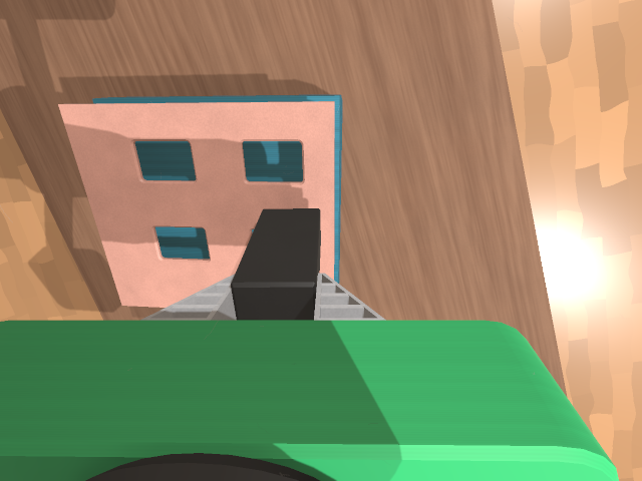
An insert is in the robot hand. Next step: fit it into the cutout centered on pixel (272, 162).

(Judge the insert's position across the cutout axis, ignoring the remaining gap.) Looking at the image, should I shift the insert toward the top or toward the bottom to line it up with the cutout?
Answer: Shift it toward the top of the image.
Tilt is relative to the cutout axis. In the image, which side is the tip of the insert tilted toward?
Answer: Left
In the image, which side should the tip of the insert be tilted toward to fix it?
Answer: Right
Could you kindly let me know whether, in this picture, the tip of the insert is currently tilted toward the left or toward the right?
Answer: The tip is tilted toward the left.
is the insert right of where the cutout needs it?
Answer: yes
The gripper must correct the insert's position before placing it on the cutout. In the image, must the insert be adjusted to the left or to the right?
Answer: To the left
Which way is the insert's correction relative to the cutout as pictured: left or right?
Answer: Left
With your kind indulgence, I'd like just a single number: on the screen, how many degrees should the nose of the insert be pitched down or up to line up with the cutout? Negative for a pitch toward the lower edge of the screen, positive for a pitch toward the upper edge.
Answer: -3°
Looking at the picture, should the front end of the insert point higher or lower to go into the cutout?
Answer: lower
